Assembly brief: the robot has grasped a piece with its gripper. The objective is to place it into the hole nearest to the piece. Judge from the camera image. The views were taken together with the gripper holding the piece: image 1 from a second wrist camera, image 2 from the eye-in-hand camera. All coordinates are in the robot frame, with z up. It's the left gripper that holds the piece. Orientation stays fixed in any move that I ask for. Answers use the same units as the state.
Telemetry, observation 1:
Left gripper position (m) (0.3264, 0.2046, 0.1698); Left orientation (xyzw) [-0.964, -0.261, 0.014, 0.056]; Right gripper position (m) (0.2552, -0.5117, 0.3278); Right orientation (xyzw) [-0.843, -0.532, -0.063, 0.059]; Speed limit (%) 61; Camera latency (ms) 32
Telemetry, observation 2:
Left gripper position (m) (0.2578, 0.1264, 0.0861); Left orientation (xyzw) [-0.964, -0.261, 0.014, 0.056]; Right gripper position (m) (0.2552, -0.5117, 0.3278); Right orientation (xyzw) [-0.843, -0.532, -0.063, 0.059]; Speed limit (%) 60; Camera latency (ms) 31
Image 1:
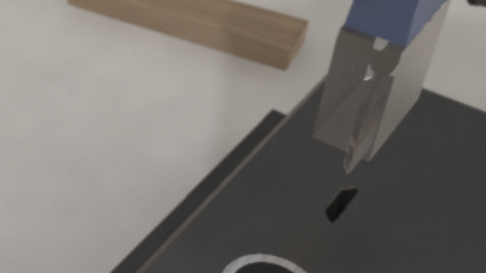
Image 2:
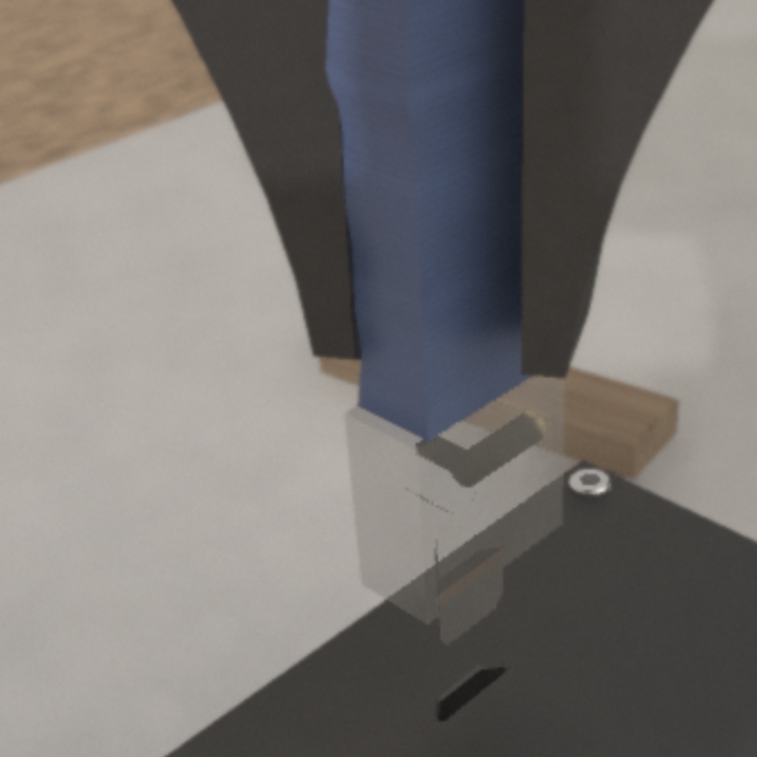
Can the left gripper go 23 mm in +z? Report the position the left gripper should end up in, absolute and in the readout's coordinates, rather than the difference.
(0.2578, 0.1264, 0.1091)
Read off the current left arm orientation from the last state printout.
[-0.964, -0.261, 0.014, 0.056]
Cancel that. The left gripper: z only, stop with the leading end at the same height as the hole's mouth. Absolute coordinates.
(0.2578, 0.1264, 0.0779)
